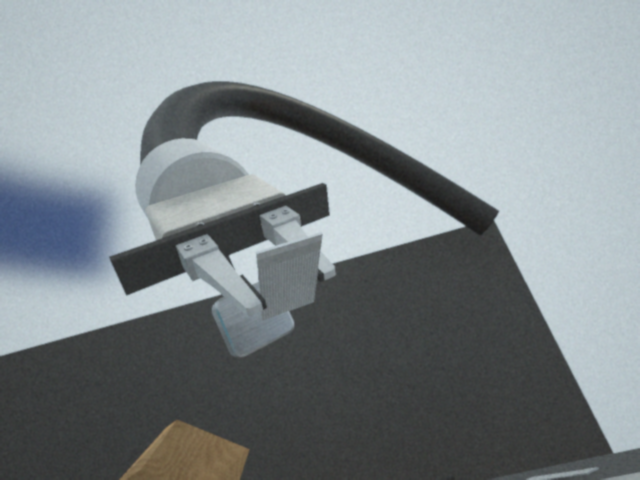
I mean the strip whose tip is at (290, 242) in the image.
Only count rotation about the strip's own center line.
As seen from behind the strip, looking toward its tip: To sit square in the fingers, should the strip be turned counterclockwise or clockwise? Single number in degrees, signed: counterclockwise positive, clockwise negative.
-8

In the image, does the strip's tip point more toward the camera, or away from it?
toward
